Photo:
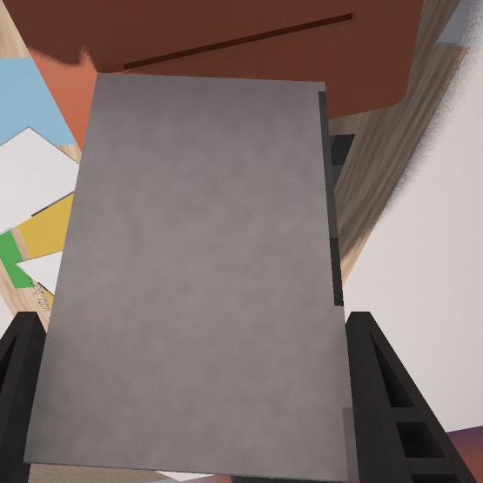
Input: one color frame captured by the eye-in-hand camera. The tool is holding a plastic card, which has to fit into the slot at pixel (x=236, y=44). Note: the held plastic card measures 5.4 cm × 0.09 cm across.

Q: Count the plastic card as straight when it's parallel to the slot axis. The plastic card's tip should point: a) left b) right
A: a

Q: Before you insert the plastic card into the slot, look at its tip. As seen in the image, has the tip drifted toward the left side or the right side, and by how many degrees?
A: The right side, 11 degrees

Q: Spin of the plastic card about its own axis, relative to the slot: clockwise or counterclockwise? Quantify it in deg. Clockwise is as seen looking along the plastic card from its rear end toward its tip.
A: 10 deg clockwise

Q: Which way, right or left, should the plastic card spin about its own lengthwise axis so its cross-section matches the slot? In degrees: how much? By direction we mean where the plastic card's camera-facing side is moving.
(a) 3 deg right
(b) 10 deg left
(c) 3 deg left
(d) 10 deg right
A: b

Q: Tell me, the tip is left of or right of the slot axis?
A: Left

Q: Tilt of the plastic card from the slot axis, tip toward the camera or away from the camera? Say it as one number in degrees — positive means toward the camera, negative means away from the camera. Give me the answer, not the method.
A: 4

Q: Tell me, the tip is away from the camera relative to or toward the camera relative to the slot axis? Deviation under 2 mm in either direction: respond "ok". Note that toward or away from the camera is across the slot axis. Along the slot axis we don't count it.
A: Away

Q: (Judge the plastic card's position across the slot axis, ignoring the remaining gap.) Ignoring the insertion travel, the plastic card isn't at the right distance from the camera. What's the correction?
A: Bring it closer to the camera.
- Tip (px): (210, 78)
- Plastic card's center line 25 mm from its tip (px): (205, 163)
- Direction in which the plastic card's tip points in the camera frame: [0.06, -0.88, 0.48]
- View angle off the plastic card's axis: 45 deg
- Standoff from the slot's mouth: 4.5 mm
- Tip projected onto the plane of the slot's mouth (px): (208, 66)
